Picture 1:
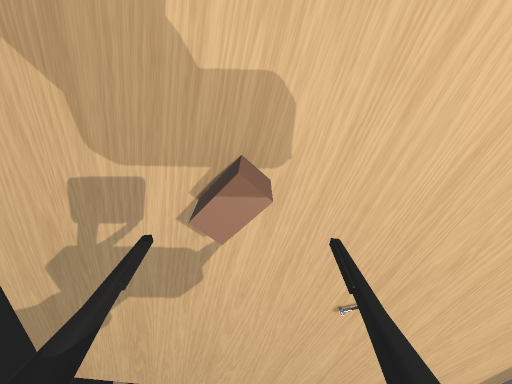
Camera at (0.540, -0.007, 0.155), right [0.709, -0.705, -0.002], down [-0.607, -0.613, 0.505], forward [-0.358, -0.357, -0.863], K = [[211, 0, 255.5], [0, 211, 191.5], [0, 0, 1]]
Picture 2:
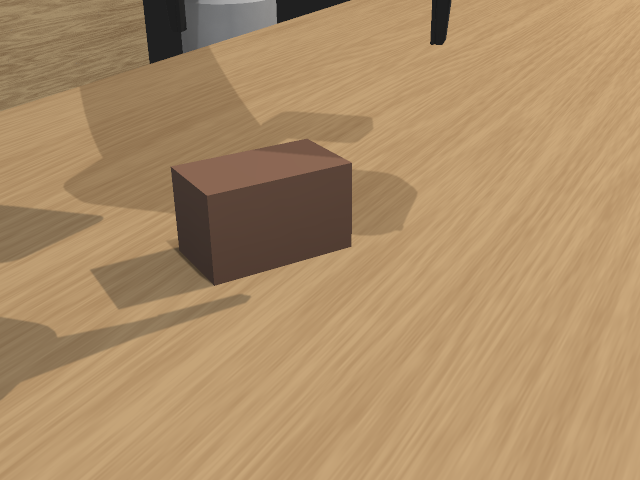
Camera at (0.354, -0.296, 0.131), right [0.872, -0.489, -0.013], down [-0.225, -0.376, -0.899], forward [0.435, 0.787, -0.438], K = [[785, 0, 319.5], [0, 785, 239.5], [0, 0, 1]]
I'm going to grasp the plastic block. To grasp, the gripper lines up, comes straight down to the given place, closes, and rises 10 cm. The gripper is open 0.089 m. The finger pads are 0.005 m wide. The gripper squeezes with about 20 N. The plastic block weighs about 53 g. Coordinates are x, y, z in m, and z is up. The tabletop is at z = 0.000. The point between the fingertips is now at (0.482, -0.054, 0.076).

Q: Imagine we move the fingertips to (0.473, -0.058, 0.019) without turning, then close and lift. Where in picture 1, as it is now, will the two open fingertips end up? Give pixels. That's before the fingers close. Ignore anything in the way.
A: (182, 195) and (300, 197)

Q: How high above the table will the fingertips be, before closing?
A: 0.019 m

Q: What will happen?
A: It's held firmly, and lifts cleanly.

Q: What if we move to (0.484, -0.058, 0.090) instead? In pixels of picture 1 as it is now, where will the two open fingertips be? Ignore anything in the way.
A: (148, 261) and (347, 265)

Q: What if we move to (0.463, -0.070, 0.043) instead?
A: (178, 231) and (306, 234)

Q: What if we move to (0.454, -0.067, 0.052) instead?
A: (161, 245) and (295, 248)

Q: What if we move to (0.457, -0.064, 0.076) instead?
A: (143, 270) and (301, 273)

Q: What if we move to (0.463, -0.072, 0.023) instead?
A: (188, 216) and (302, 218)

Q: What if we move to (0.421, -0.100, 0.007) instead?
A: (191, 247) and (283, 249)

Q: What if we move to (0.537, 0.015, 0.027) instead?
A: (131, 34) and (311, 39)

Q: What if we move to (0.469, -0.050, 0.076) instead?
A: (133, 246) and (305, 249)
